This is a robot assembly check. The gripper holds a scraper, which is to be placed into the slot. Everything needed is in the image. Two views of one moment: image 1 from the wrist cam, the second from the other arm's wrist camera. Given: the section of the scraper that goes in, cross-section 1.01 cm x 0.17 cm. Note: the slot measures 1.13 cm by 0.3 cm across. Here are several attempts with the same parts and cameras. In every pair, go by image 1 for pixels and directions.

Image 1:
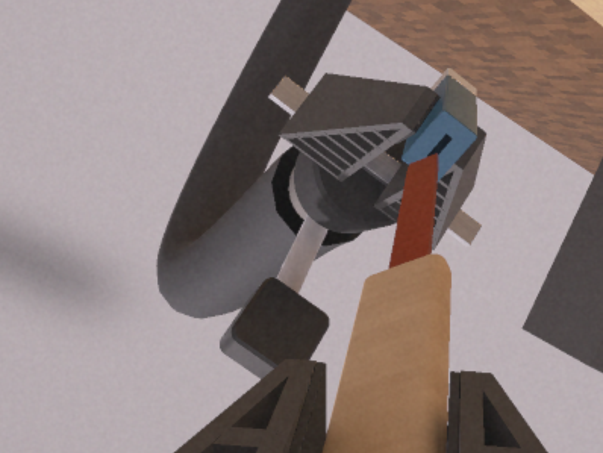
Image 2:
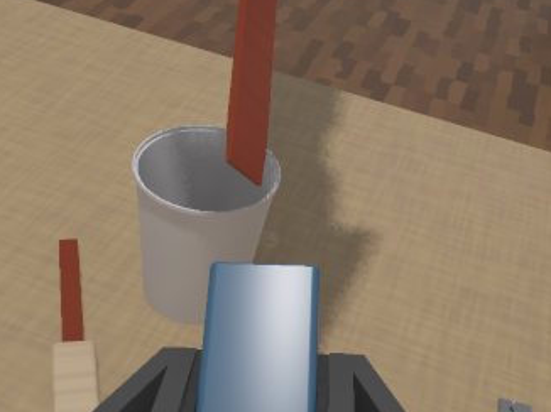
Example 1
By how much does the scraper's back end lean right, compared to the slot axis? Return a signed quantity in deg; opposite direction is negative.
1
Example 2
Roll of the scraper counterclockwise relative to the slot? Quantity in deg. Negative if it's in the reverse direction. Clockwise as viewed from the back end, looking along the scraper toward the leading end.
-28
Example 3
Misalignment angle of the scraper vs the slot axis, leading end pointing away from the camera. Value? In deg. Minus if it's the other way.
1
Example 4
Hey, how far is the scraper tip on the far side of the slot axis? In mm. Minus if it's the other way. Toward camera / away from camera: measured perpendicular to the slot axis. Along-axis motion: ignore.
-2.8
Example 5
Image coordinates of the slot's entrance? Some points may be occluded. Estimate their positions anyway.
[439, 147]
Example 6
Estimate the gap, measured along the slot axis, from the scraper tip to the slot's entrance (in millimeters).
19.9

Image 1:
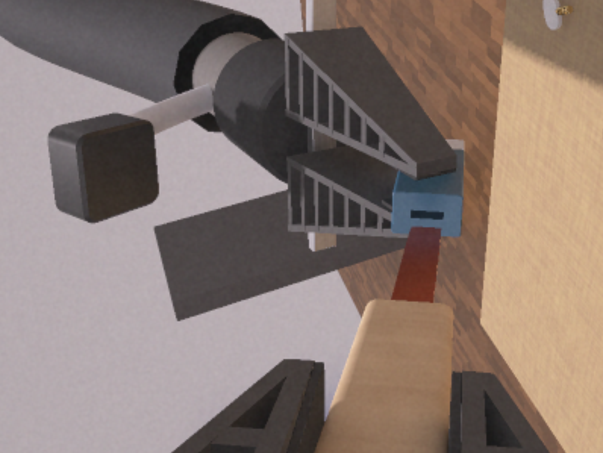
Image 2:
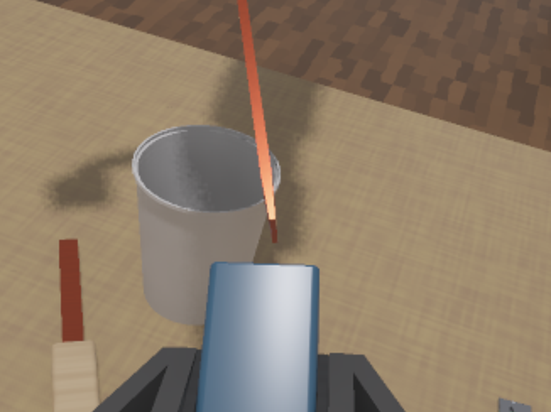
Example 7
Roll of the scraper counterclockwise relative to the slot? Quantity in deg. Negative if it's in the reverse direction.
0
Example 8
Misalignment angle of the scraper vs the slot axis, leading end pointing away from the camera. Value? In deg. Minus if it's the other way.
10
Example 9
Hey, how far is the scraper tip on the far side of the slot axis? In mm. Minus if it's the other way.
0.2
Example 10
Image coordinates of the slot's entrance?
[426, 214]
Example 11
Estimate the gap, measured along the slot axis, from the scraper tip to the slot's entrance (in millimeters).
9.9

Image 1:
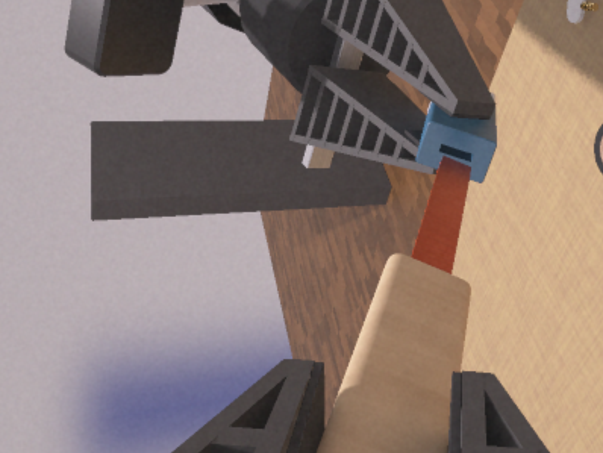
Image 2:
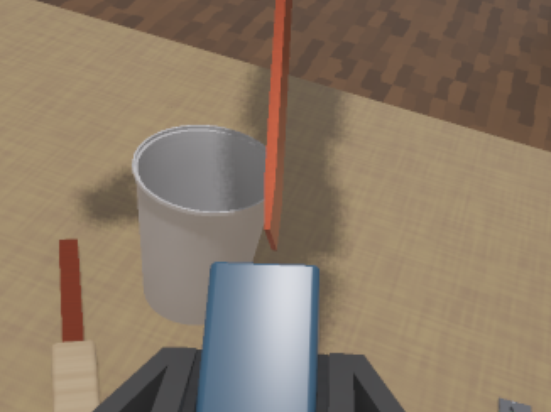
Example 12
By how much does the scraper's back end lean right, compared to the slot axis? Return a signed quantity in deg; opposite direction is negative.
-3
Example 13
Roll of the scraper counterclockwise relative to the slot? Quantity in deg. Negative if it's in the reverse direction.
-4
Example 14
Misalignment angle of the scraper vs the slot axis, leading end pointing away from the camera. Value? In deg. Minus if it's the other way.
1
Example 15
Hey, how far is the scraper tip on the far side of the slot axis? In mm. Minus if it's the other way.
-0.1
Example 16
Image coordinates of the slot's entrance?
[456, 152]
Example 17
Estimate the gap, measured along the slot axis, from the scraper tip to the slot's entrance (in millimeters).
8.4
